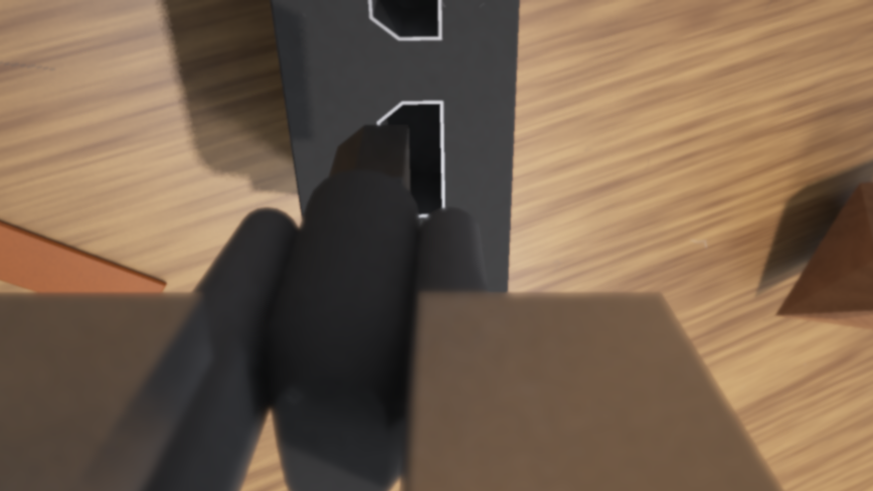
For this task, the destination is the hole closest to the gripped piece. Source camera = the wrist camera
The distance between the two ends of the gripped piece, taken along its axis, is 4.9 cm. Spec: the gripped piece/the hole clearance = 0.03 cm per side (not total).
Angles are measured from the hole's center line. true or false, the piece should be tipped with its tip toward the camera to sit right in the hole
true
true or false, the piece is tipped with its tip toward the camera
false
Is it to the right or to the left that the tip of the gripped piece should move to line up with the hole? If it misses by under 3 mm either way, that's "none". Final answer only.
right
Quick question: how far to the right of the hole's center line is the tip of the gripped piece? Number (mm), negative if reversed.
-5
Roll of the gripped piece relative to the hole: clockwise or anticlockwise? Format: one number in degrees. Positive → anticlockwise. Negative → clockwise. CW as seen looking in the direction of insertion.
-1
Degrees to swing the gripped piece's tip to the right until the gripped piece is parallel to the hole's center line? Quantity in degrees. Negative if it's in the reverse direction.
0
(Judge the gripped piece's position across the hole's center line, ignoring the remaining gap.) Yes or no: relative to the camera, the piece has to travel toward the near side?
No
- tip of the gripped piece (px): (375, 193)
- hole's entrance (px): (412, 162)
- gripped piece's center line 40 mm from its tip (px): (345, 380)
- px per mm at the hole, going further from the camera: 5.2
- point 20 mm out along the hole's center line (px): (408, 220)
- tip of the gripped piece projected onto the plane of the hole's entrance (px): (386, 120)
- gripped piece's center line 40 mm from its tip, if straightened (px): (347, 391)
